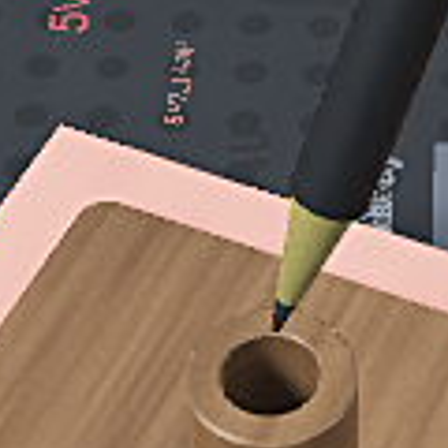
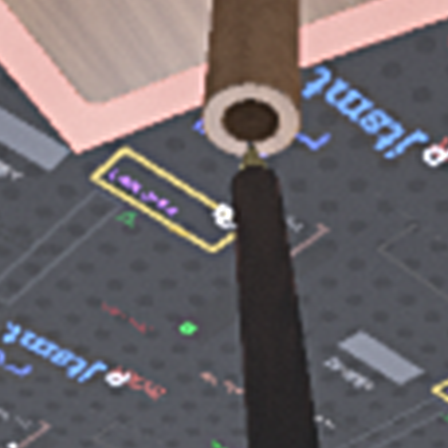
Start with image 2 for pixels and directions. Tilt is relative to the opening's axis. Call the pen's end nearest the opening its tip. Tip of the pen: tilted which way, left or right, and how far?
3.5° to the left
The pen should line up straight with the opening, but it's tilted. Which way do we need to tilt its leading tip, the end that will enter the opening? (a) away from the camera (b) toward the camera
b
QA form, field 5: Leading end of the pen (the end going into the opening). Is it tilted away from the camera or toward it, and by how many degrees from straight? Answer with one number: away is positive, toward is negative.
19.8°
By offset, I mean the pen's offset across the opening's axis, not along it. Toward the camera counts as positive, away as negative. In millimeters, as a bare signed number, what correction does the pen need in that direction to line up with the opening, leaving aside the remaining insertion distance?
-1
